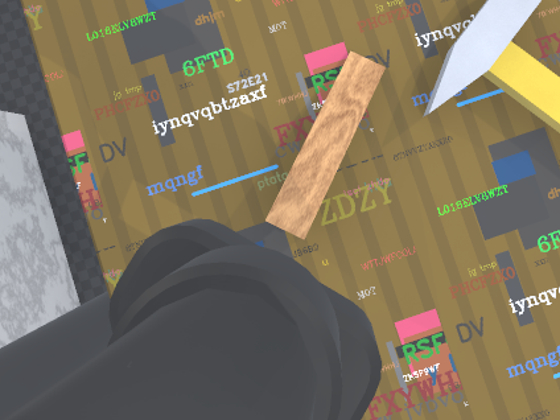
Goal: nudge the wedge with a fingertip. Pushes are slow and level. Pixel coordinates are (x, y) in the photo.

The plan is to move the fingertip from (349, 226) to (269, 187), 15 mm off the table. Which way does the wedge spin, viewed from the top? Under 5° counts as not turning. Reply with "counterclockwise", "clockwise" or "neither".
clockwise

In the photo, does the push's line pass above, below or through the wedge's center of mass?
Below it

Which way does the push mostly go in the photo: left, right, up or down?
left
